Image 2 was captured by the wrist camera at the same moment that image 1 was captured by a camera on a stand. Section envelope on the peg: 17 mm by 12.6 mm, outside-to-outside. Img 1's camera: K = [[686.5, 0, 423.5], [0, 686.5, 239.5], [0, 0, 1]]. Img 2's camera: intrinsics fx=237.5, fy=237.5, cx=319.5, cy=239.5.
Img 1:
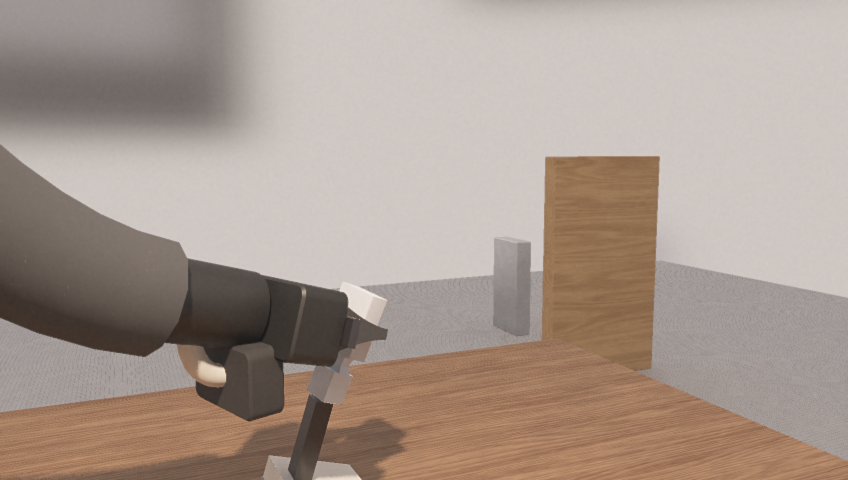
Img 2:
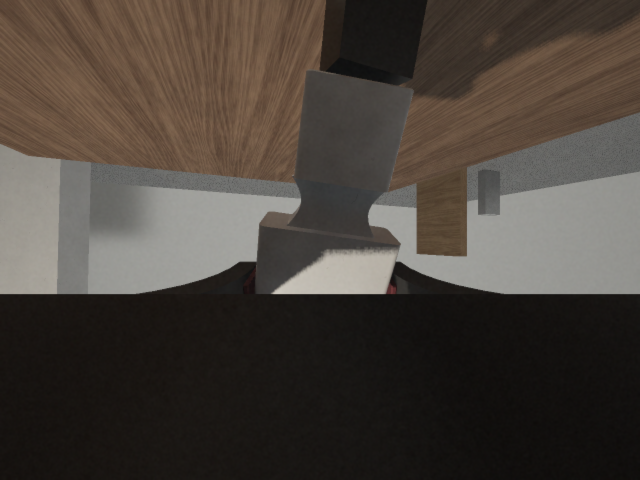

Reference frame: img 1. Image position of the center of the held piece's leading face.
(324, 397)
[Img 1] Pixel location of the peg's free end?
(321, 399)
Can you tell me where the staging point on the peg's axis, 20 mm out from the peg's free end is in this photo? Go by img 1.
(329, 371)
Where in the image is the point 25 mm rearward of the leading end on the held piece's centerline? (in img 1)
(337, 363)
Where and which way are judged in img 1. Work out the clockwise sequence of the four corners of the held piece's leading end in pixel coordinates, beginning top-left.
(305, 389), (325, 392), (342, 405), (322, 402)
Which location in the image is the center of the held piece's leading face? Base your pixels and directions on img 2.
(354, 89)
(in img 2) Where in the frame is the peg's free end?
(363, 78)
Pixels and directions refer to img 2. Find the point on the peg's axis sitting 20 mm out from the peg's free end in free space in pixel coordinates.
(350, 170)
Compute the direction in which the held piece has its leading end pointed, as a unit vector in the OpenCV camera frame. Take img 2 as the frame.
[0.15, -0.93, -0.35]
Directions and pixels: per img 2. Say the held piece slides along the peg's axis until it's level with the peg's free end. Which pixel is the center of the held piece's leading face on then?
(356, 79)
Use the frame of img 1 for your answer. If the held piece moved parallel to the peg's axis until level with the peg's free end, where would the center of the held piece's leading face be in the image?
(323, 400)
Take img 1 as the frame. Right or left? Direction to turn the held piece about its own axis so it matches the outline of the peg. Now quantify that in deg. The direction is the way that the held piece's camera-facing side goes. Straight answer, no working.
16.6° left
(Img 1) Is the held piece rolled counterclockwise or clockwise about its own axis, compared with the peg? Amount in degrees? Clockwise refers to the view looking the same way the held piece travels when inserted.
16.6° counterclockwise
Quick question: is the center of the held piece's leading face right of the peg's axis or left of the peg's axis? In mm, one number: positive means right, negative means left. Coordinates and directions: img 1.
1.6
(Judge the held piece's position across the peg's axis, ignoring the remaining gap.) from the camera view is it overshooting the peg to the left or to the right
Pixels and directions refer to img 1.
to the right
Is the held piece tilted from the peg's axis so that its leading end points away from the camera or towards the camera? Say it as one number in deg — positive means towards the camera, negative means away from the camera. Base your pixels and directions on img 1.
0.9
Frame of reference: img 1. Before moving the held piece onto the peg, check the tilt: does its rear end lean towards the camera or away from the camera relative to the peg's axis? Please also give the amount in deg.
0.9° away
